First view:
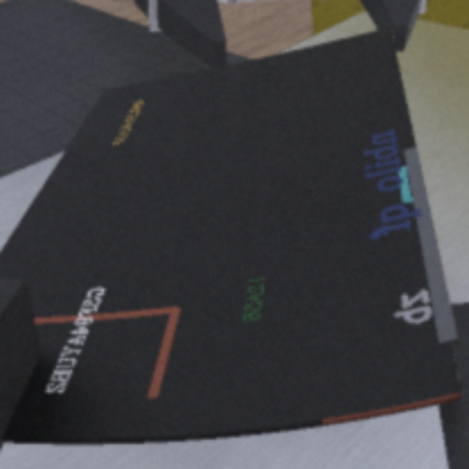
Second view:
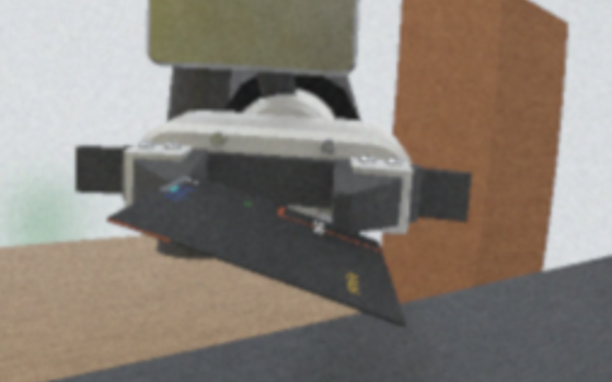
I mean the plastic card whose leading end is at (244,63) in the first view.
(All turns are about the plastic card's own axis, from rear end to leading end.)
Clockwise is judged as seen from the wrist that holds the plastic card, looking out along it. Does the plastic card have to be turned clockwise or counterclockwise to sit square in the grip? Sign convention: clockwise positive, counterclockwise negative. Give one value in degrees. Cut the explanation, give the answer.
+15
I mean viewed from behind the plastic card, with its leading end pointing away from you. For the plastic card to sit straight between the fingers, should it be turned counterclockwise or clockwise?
Clockwise
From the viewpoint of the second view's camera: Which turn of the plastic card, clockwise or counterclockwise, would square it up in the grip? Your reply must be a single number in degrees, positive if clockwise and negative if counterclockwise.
-15
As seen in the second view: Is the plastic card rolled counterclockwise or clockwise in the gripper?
Clockwise
